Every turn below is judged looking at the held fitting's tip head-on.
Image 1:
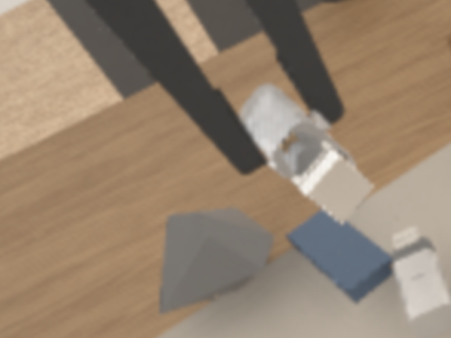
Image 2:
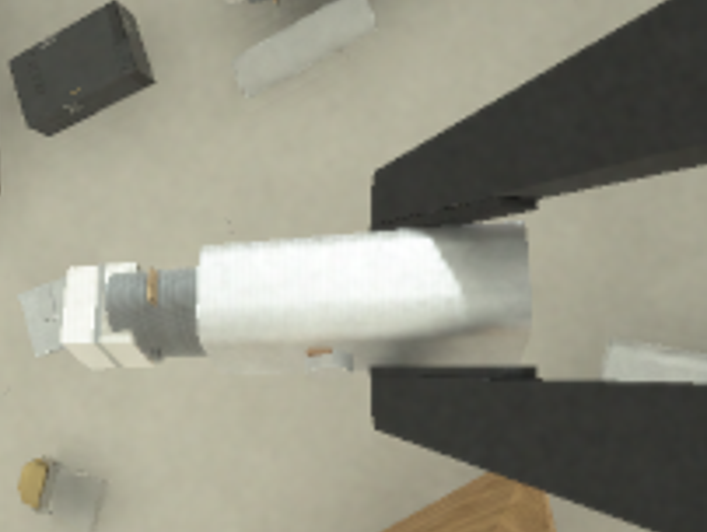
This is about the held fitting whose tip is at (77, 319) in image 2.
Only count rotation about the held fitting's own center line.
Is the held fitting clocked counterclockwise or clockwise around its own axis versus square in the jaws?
counterclockwise

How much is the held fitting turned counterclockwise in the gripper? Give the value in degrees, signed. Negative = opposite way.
18
